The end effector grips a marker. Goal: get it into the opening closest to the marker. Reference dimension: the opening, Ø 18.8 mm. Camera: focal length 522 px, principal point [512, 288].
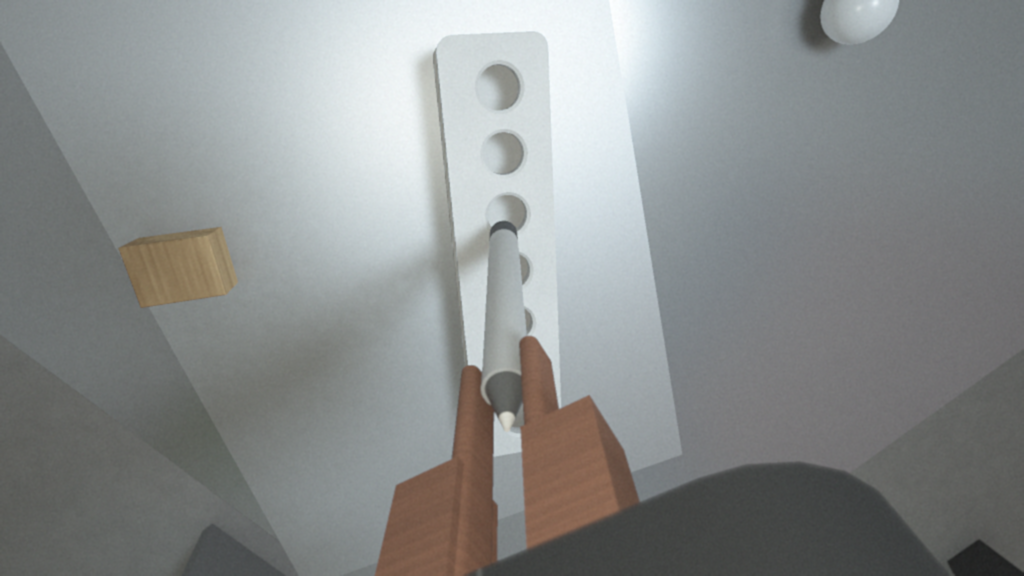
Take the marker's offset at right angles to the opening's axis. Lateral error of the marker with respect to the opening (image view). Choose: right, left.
Left

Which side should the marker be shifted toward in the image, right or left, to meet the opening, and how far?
Right, 3.4 mm

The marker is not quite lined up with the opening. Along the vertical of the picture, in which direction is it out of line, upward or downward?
Downward

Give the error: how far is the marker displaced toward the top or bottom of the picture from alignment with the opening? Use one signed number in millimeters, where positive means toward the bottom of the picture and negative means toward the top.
+6.7 mm

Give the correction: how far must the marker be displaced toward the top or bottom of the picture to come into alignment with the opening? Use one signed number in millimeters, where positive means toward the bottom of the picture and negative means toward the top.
-6.7 mm

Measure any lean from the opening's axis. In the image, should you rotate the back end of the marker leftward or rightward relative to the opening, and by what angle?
Rightward, 10°

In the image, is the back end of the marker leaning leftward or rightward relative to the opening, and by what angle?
Leftward, 10°

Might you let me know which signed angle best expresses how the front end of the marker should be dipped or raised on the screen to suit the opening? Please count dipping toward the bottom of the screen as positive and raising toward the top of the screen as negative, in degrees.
+6°

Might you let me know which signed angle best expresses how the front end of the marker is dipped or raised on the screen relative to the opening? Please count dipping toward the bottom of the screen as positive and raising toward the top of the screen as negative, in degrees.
-6°
